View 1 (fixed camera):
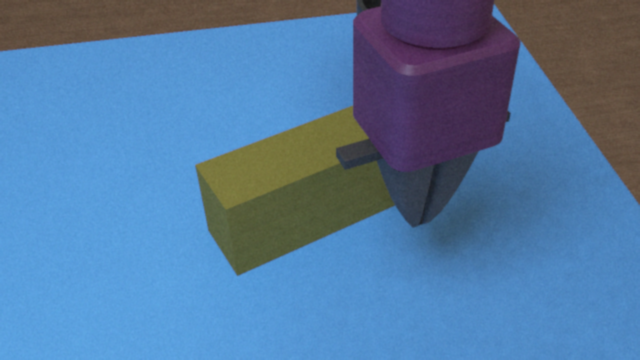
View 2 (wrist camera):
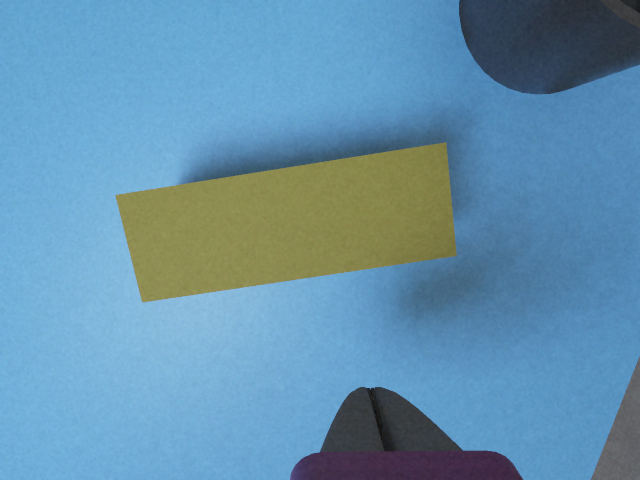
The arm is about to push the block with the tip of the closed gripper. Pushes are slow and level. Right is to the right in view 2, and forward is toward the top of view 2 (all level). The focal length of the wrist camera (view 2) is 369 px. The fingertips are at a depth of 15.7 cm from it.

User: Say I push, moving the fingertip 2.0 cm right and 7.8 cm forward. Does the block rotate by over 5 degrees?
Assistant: Yes
